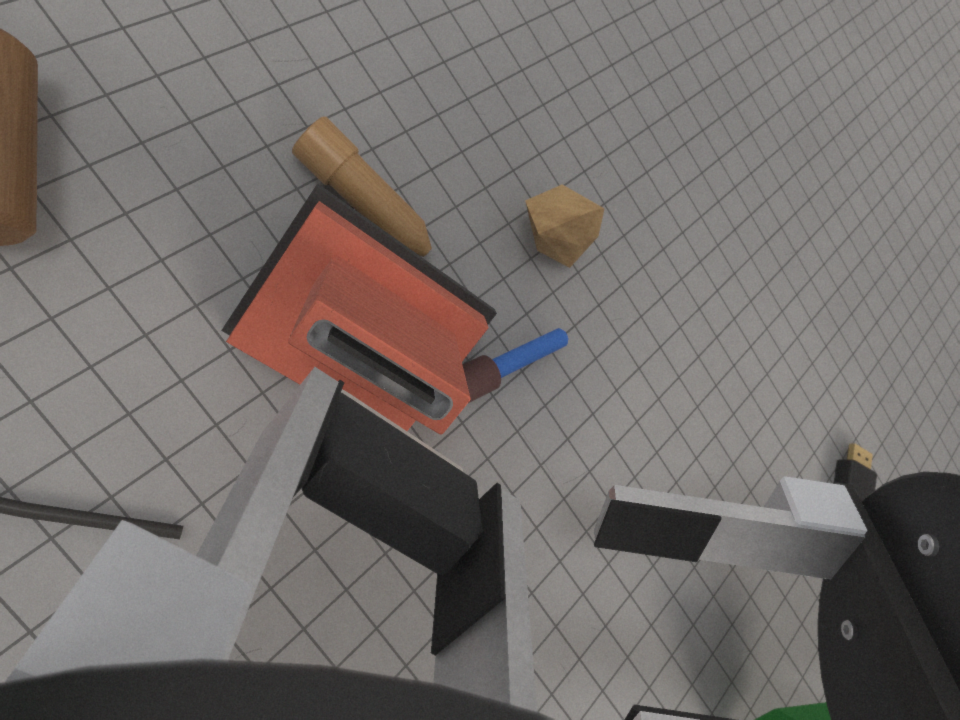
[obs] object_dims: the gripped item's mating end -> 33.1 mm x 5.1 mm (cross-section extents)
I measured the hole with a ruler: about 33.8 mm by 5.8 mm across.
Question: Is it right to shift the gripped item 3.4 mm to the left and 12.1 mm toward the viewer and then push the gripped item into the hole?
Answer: No. Swing the gripped item's rear end 3° to the right, pivoting on its leading end. Then make that move, and guide it straight in.
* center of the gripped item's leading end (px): (397, 437)
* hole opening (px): (382, 372)
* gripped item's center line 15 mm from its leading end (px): (393, 476)
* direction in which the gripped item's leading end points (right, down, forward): [-0.07, -0.38, 0.92]
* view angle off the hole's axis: 24°
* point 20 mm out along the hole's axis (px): (380, 416)
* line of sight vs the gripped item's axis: 29°
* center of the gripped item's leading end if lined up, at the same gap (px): (381, 385)
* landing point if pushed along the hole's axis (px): (397, 422)
